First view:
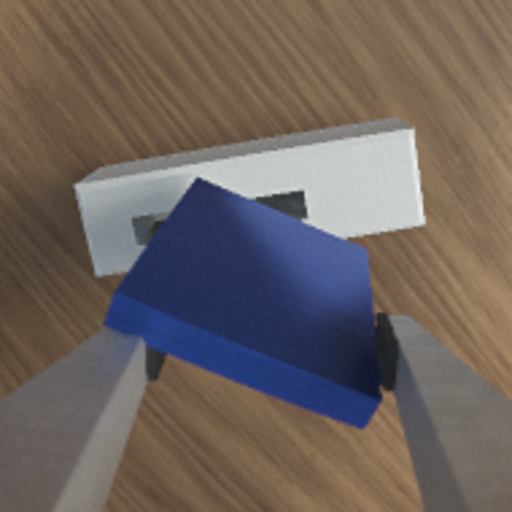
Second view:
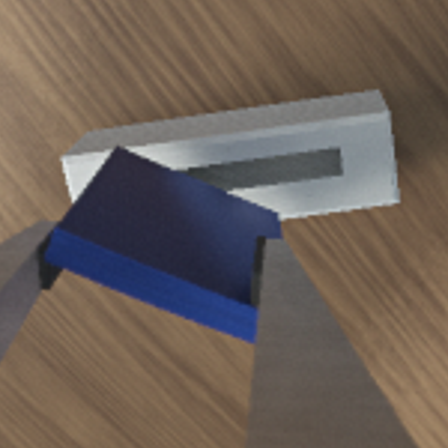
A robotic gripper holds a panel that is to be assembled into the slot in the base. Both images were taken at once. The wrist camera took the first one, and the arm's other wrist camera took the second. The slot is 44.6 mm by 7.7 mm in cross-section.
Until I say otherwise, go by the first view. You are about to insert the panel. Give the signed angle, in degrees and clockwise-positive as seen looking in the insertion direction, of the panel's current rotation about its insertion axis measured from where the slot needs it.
+33°

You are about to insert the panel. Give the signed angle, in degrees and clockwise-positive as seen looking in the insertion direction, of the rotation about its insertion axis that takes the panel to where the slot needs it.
-33°

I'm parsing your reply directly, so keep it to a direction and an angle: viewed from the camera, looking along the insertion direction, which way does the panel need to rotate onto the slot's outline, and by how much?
counterclockwise 33°

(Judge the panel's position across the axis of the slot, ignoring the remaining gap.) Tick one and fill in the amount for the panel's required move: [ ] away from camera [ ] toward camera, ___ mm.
Away from camera, 5 mm

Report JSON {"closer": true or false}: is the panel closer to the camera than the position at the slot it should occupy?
{"closer": true}

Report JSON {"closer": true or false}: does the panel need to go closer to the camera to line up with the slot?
{"closer": false}

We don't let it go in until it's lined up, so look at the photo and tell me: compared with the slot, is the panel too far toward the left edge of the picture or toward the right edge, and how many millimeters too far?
Toward the right edge, 14 mm

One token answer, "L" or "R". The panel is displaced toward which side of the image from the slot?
R

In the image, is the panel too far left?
No

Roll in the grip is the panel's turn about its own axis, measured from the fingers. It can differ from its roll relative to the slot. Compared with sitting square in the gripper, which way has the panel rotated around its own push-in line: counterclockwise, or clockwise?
It has rotated clockwise, by 20 degrees.

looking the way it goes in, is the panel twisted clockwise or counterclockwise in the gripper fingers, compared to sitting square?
clockwise

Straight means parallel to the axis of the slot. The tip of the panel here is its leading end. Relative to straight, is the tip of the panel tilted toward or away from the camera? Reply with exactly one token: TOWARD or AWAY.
TOWARD

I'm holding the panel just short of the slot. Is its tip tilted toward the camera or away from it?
Toward the camera.

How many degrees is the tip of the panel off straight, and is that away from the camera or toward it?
5°, toward the camera

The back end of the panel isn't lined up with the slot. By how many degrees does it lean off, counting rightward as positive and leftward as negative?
-3°

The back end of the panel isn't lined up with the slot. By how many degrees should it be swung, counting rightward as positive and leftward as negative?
+3°
